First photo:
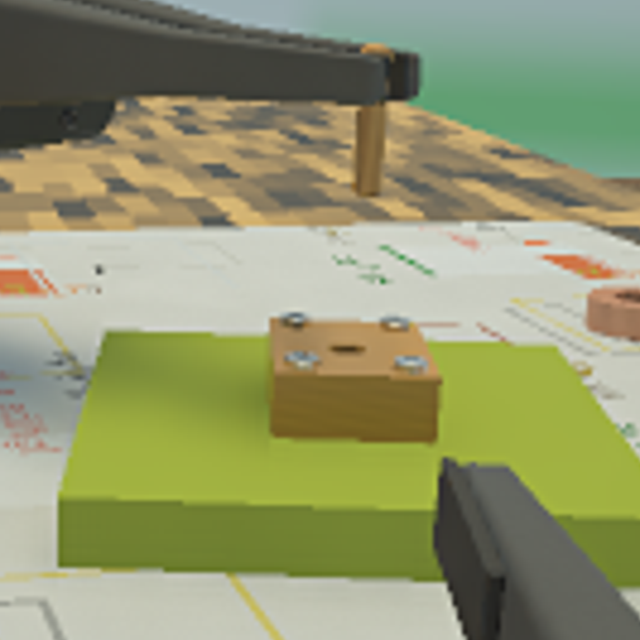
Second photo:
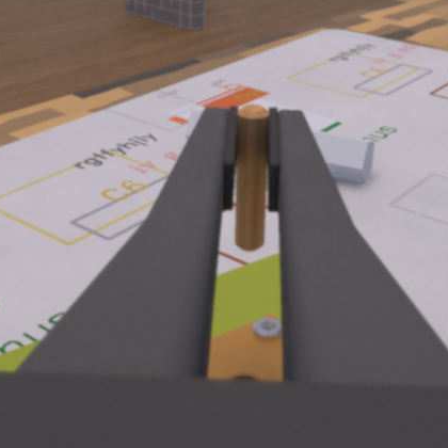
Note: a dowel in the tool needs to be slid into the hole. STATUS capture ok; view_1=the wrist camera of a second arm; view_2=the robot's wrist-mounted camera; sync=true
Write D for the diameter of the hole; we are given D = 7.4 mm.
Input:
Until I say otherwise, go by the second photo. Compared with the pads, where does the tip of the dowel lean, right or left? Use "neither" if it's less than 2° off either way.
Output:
neither
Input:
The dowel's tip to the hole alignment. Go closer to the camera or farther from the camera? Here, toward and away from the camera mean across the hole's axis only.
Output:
Closer
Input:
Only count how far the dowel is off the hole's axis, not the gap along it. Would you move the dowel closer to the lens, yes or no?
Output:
Yes
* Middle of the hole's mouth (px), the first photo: [346, 348]
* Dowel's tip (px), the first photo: [366, 195]
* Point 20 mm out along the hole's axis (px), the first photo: [353, 252]
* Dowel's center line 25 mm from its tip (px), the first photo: [375, 65]
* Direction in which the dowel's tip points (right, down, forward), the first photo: [-0.02, 0.94, 0.35]
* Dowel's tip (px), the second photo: [249, 246]
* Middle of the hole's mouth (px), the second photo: [244, 385]
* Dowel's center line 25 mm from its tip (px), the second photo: [253, 127]
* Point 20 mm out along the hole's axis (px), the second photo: [247, 303]
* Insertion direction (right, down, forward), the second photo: [-0.02, 0.92, 0.38]
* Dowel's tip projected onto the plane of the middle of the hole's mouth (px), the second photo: [245, 377]
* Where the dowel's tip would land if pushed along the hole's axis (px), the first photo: [355, 350]
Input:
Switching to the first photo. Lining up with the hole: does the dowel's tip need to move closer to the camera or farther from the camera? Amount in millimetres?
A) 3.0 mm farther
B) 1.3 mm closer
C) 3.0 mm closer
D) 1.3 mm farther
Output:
D
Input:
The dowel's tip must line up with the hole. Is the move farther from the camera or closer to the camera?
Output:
Farther
